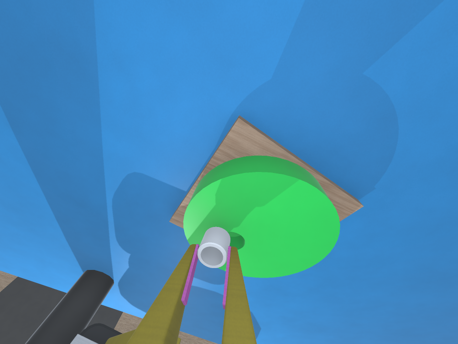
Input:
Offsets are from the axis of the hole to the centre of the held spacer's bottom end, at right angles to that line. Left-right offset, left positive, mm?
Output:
11 mm
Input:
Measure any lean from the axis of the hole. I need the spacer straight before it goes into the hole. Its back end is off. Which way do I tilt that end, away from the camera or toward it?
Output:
Away from the camera.
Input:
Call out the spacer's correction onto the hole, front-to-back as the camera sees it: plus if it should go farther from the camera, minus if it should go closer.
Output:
+10 mm
